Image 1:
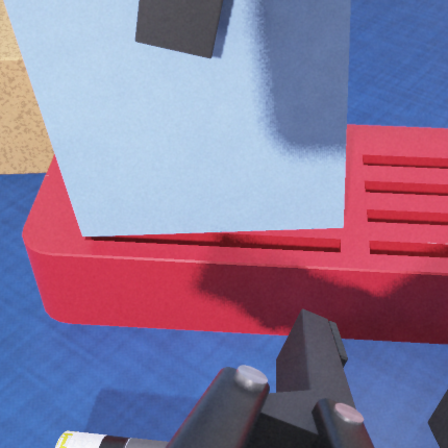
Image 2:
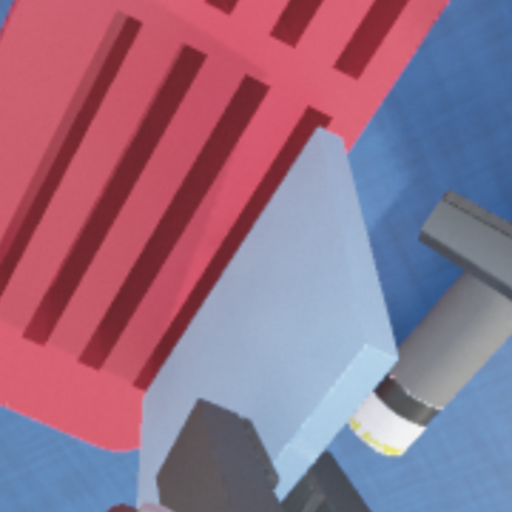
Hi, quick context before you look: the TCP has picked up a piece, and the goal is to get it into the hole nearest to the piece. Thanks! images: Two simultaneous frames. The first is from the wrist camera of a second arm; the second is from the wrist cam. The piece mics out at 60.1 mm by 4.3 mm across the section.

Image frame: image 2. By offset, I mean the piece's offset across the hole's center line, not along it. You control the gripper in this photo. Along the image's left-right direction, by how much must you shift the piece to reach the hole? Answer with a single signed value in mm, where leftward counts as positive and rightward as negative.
+1.1 mm
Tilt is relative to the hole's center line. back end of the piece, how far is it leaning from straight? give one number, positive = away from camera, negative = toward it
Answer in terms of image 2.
+3.8°
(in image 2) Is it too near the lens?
No
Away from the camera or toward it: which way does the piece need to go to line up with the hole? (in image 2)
toward
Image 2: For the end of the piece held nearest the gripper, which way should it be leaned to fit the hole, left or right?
right
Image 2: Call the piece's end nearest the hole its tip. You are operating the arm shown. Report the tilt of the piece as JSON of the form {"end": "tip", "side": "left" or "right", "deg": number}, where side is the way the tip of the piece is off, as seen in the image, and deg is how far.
{"end": "tip", "side": "right", "deg": 3.3}
